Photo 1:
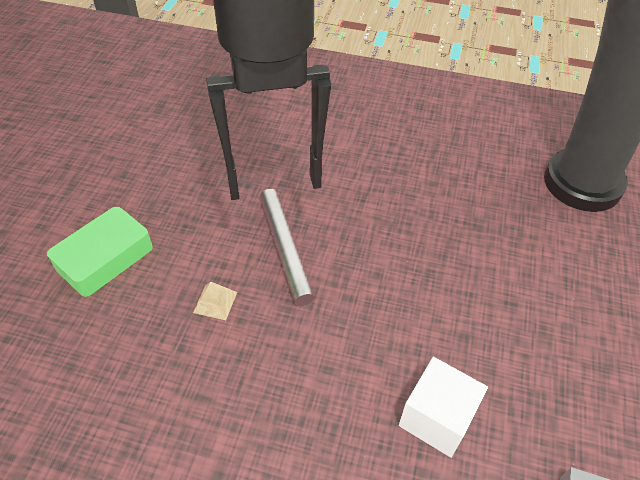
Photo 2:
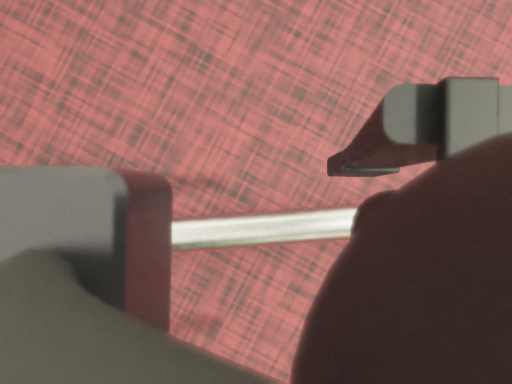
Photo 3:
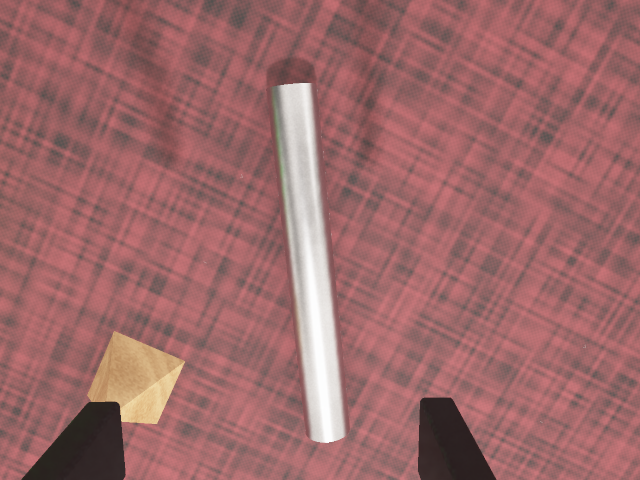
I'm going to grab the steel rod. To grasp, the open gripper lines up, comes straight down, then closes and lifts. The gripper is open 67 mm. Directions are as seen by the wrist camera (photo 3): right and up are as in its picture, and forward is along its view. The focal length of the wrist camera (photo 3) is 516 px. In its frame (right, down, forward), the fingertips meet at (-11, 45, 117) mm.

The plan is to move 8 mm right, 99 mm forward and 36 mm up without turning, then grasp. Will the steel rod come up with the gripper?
Yes.

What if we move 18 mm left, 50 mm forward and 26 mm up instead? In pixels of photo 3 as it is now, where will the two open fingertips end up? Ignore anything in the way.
(125, 299) and (332, 297)

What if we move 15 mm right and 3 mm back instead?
(183, 445) and (487, 441)

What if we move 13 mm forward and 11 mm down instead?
(141, 463) and (408, 459)

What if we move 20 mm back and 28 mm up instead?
(83, 333) and (438, 329)

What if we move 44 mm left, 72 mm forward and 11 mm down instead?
(77, 394) and (260, 392)

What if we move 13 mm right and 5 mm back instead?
(174, 448) and (483, 444)

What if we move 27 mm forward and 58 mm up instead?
(160, 194) and (400, 192)
